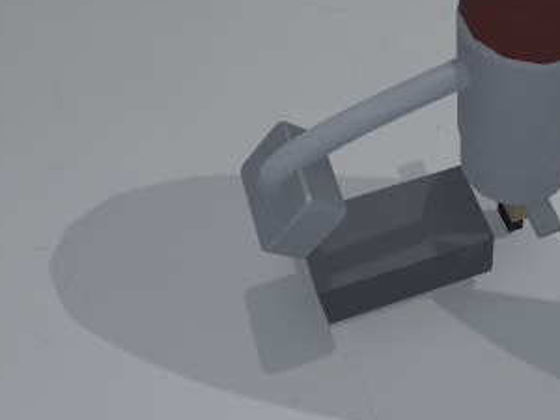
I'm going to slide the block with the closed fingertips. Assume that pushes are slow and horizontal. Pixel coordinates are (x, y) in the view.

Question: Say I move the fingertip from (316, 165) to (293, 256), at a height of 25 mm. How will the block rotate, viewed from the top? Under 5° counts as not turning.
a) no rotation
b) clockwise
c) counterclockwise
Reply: c
